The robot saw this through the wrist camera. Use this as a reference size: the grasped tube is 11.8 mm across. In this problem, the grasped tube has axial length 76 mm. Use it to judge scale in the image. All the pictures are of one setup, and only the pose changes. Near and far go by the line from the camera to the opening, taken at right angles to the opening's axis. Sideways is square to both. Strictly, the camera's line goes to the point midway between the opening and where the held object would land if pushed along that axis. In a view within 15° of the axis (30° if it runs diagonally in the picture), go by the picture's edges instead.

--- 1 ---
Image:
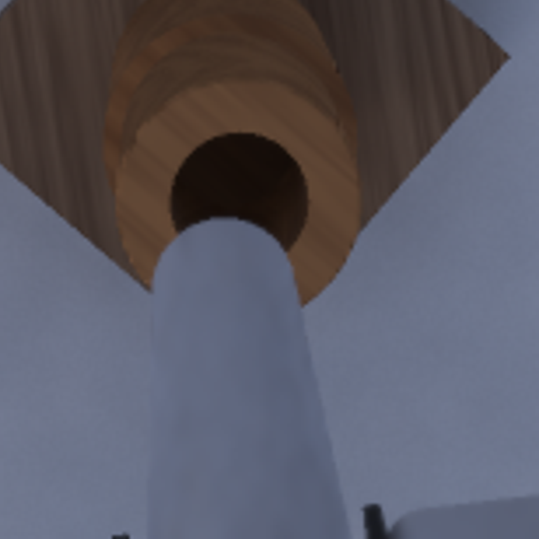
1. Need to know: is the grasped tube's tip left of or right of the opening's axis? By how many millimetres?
Left, 2 mm

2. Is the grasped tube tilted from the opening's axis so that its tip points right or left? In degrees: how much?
0°

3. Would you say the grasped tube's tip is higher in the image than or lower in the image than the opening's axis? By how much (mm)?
Higher, 1 mm

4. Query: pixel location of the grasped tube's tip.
[223, 290]

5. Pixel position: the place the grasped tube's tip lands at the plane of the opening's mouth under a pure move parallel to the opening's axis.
[214, 196]

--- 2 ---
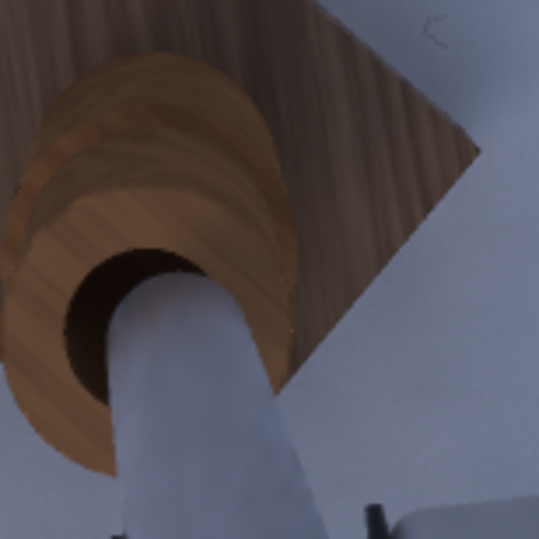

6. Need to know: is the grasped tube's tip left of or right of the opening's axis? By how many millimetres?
Right, 3 mm

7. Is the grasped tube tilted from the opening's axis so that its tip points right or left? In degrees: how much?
Left, 3°

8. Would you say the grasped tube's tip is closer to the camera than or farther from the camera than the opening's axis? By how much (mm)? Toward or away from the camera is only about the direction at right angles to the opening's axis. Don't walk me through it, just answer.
Farther, 1 mm

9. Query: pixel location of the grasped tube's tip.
[177, 345]

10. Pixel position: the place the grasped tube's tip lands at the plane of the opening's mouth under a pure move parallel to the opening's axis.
[177, 343]

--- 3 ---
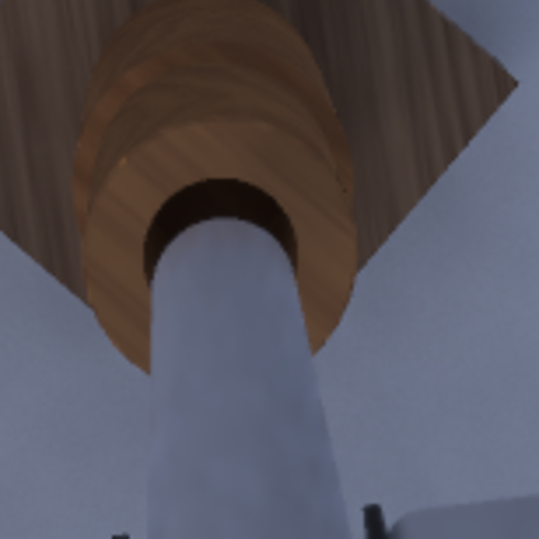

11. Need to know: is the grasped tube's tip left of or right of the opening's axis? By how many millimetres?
0 mm

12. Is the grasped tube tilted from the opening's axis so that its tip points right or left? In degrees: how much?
0°

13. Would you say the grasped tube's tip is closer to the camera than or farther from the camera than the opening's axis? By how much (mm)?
0 mm

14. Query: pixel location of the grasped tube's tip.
[223, 290]

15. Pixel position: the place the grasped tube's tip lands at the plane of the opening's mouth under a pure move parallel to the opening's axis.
[220, 255]

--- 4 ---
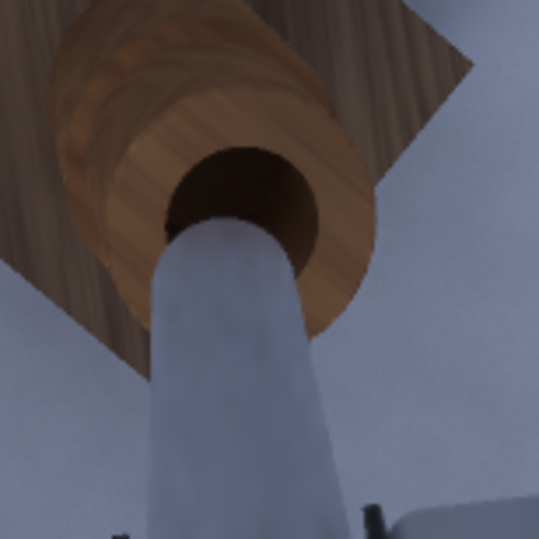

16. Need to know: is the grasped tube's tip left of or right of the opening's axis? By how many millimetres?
Left, 4 mm

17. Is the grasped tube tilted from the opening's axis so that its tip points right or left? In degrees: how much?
Right, 6°

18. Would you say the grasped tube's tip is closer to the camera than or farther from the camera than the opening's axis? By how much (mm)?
Farther, 1 mm

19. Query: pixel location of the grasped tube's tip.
[223, 290]

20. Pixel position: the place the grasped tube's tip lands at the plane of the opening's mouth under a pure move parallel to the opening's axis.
[208, 259]

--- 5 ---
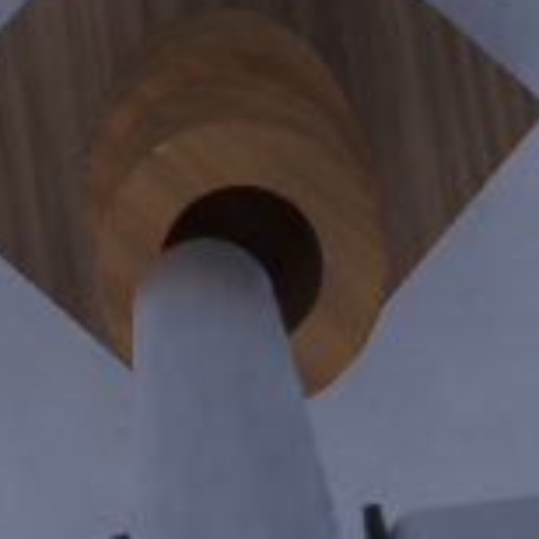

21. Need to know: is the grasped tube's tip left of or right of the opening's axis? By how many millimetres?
Left, 3 mm

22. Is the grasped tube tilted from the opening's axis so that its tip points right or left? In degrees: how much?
Left, 2°

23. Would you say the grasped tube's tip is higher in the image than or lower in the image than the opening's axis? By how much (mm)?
Lower, 3 mm

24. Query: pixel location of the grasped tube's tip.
[204, 310]

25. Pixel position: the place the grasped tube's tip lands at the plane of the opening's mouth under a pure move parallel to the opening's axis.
[204, 309]

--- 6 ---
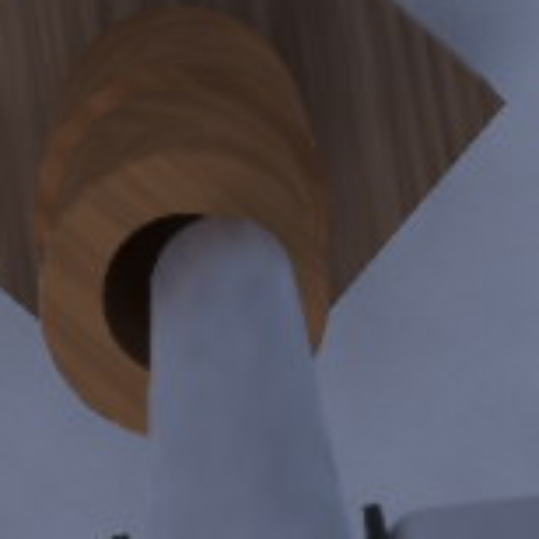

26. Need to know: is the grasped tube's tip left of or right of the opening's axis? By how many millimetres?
Right, 3 mm

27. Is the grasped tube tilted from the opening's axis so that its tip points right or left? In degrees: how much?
0°

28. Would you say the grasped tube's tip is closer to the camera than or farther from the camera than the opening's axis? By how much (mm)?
Closer, 1 mm

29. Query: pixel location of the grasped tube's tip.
[223, 287]

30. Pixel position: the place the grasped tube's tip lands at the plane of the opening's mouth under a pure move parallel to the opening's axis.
[223, 284]

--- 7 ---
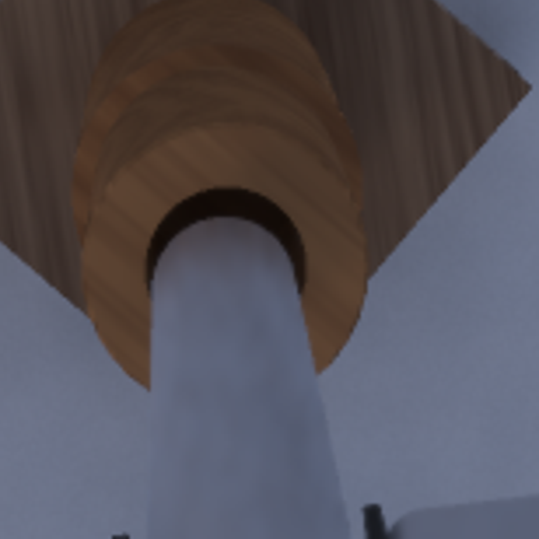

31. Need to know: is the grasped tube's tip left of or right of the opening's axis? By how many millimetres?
0 mm

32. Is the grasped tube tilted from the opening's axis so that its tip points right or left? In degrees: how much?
0°

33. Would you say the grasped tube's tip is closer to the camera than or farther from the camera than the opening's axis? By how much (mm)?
Farther, 1 mm

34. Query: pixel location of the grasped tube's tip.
[224, 288]

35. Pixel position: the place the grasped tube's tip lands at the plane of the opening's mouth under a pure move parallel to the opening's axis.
[222, 277]

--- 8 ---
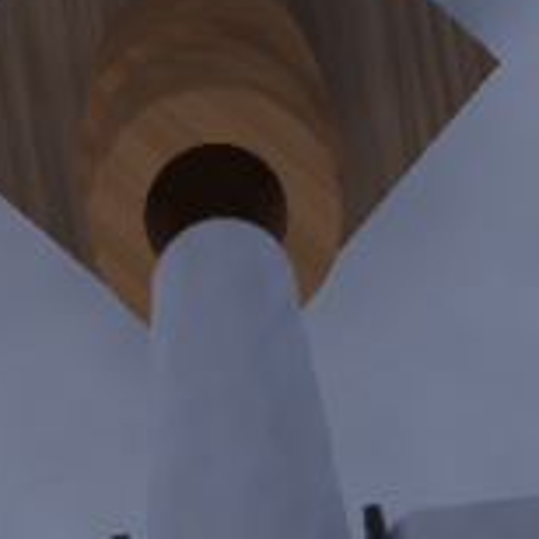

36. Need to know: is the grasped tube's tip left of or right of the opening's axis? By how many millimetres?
0 mm

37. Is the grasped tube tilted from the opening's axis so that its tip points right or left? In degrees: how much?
0°

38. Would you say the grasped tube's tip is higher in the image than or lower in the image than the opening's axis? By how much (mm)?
0 mm

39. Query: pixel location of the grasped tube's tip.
[223, 290]

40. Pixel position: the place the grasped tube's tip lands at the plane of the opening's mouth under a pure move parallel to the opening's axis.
[216, 215]
